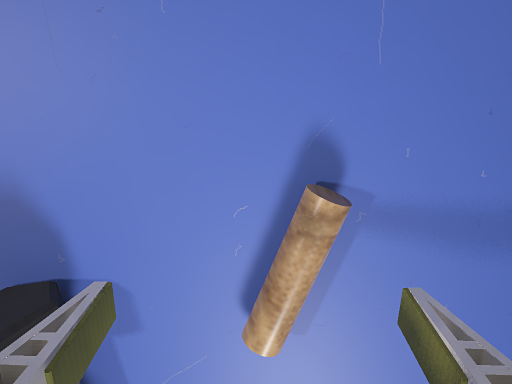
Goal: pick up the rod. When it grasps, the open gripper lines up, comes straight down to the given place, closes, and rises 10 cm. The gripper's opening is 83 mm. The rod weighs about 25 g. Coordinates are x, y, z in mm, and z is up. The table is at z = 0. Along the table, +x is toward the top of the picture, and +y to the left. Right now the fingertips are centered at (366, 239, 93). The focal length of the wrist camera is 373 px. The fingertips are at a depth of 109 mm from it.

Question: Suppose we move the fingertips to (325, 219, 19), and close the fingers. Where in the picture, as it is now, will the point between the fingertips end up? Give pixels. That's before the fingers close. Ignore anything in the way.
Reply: (297, 285)

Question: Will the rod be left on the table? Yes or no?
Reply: Yes

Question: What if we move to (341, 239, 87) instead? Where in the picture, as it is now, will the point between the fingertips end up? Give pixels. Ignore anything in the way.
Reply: (256, 356)

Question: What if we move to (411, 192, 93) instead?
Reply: (443, 152)

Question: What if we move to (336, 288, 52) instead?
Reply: (142, 302)

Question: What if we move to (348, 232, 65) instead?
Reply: (277, 299)
